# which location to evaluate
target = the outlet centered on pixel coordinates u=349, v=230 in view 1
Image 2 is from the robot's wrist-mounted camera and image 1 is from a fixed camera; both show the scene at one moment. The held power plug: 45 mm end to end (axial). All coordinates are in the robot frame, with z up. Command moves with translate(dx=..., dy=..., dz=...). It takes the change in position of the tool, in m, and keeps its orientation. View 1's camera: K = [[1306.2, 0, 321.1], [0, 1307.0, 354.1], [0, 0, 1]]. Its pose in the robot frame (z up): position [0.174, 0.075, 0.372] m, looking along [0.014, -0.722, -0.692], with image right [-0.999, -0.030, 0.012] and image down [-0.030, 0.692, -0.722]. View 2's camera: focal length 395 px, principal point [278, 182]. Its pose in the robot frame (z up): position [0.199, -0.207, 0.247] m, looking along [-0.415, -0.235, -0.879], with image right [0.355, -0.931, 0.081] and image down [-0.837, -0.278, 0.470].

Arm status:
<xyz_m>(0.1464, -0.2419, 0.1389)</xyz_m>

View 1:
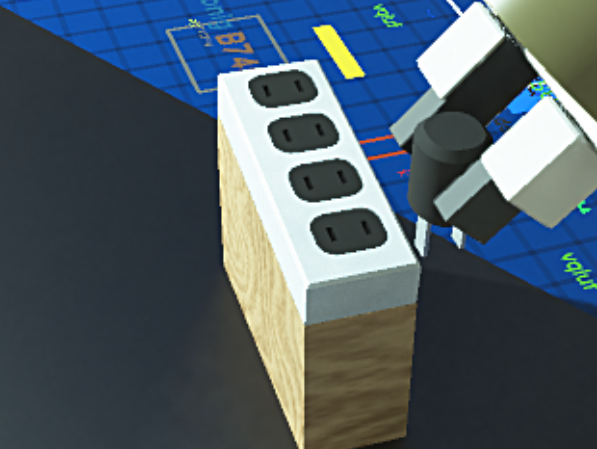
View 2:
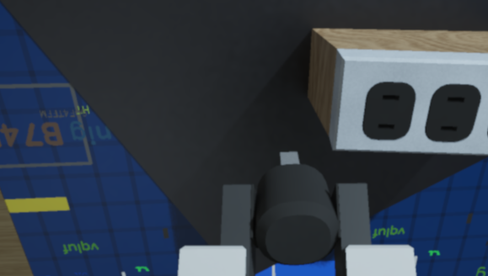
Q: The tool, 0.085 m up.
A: translate(dx=0.0000, dy=0.0000, dz=0.0850)
